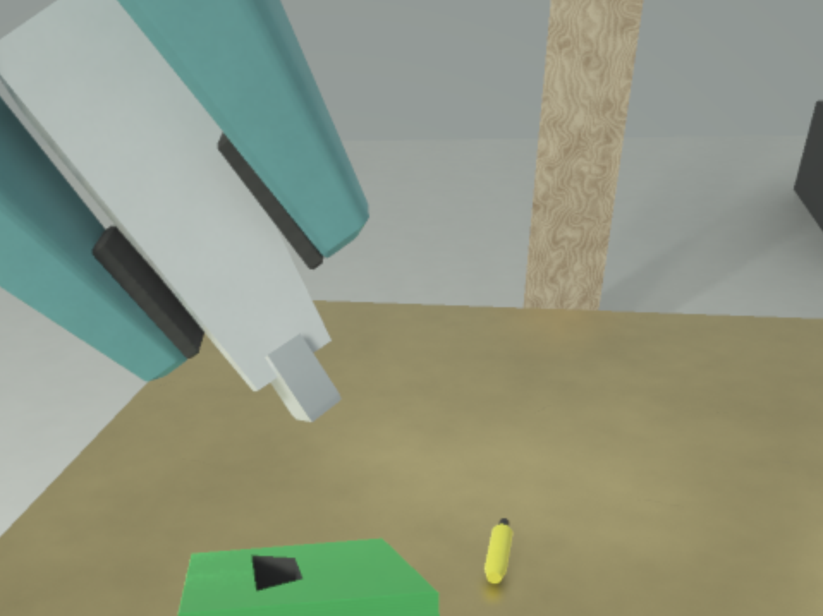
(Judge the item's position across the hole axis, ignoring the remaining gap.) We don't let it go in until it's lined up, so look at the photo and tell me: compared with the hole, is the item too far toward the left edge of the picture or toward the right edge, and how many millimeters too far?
Toward the right edge, 7.7 mm
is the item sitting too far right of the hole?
yes
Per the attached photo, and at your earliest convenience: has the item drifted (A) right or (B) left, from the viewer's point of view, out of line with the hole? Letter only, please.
A
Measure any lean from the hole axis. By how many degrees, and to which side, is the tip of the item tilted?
30° to the right
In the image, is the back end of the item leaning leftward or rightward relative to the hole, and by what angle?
Leftward, 30°
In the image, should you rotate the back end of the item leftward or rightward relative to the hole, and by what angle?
Rightward, 30°
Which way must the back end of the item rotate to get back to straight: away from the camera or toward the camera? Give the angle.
Away from the camera, 2°
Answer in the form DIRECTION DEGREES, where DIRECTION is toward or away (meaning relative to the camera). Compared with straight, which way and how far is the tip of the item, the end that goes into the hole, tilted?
away 2
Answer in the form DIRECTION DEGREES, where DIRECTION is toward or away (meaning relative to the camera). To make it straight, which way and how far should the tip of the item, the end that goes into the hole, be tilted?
toward 2
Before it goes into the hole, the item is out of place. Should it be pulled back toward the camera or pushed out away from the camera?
Pushed out
